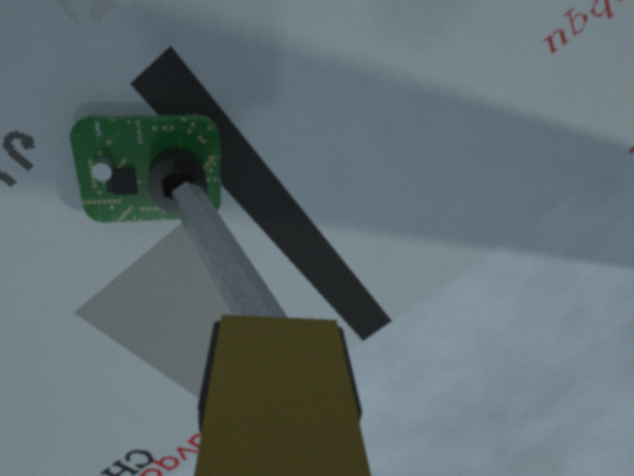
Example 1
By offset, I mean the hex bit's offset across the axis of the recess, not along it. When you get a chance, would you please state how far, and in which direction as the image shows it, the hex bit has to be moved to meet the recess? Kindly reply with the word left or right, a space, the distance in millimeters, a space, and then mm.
left 2.3 mm
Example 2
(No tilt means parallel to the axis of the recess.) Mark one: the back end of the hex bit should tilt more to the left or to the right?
left
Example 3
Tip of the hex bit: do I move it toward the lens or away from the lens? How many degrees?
Away from the lens, 12°
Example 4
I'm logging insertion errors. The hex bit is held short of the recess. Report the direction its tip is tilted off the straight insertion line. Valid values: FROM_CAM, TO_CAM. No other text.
TO_CAM
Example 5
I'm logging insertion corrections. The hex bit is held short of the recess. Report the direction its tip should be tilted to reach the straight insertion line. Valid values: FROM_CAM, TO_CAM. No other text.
FROM_CAM
